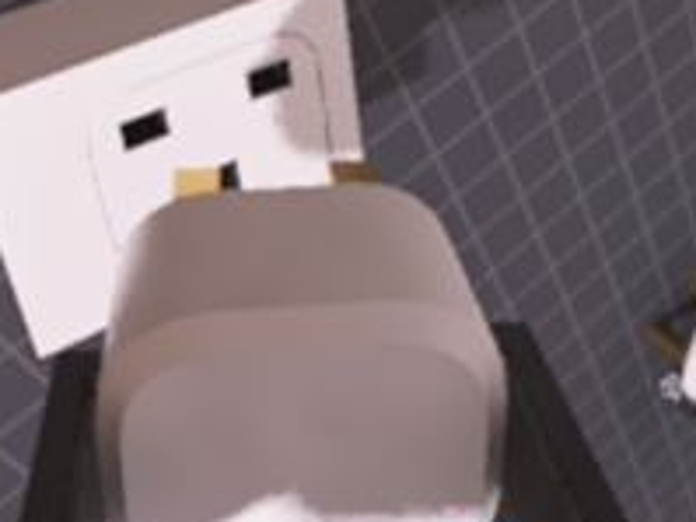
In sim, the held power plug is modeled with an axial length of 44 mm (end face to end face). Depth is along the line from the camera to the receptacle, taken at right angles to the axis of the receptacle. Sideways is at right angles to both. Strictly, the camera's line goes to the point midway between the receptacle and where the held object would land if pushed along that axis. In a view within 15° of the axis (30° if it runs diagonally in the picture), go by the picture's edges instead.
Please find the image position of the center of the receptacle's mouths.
[218, 151]
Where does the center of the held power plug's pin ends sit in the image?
[274, 231]
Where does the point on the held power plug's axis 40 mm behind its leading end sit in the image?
[302, 445]
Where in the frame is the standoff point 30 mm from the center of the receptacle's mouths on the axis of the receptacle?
[306, 260]
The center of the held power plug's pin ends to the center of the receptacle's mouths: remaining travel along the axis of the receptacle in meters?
0.0204 m
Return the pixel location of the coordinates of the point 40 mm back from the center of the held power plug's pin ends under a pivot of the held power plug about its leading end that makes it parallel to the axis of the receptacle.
[437, 437]
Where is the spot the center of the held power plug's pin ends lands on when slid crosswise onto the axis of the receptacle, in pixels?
[274, 221]
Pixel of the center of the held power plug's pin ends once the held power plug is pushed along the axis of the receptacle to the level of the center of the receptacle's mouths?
[219, 160]
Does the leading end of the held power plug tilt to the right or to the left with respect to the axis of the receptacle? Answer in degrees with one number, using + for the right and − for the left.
17
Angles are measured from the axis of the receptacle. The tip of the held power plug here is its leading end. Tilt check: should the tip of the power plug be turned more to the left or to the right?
left
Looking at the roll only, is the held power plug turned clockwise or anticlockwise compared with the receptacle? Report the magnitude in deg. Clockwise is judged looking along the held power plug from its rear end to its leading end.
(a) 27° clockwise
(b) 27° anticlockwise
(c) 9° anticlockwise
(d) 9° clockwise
d
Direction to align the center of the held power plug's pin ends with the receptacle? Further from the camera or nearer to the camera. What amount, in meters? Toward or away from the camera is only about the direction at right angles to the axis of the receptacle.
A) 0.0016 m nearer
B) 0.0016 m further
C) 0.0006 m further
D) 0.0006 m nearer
A
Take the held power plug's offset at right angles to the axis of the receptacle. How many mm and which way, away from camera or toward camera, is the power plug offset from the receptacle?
1.6 mm away from the camera.
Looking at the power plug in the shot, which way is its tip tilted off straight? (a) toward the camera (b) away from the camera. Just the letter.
b
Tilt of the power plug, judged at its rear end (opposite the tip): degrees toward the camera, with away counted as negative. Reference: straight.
16°
